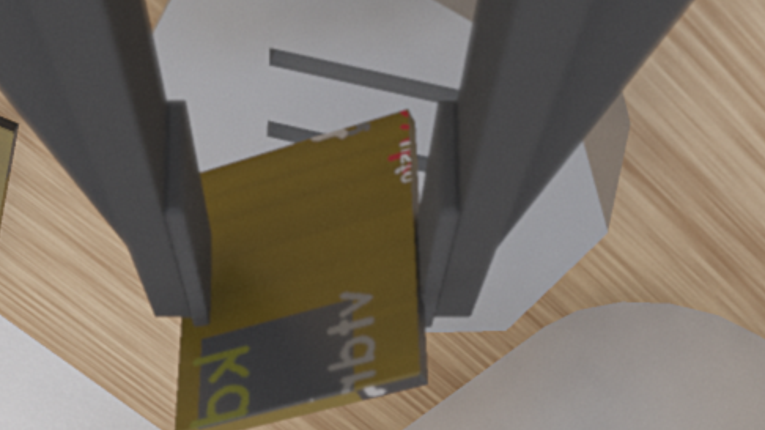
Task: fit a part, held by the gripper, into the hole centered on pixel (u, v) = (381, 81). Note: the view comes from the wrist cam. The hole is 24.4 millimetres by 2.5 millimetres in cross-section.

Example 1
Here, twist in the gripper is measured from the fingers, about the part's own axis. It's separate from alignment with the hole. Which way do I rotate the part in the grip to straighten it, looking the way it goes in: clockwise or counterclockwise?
clockwise

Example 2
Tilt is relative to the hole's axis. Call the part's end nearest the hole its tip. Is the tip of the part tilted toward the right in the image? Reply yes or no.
no

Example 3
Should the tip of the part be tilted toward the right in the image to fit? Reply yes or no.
yes

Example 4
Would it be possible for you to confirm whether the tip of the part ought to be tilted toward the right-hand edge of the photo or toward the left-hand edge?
It ought to be tilted toward the right-hand edge.

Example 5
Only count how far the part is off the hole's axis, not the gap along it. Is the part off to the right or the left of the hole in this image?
The left

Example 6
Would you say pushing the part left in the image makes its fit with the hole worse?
Yes

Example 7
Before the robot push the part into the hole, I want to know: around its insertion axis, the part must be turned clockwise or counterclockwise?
Clockwise

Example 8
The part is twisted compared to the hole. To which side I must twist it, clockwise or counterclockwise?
Clockwise
